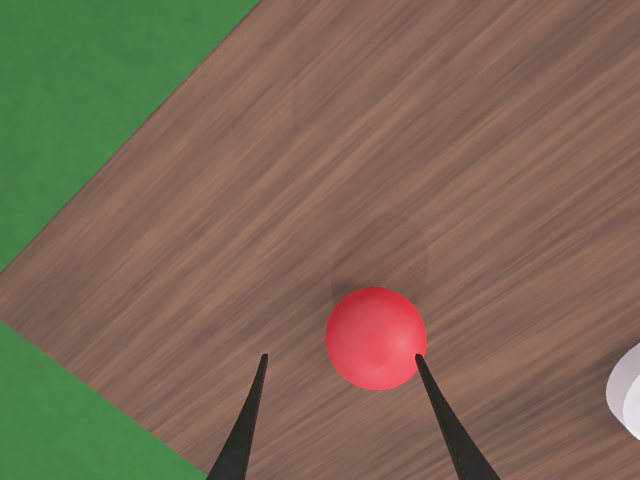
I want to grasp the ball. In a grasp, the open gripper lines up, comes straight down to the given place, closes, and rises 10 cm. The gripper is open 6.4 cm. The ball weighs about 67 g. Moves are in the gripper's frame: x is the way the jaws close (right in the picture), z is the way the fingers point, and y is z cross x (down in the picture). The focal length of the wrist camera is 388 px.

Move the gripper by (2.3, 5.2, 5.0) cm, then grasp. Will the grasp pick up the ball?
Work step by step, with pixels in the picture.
Open fingertips: (321, 377) and (427, 377)
Their height above the table: 3.9 cm
Way in: clear.
The fingers overlap it by 1.3 cm from their tips.
They meet a corner or a slope.
That's too steep for friction to hold.
Answer: No
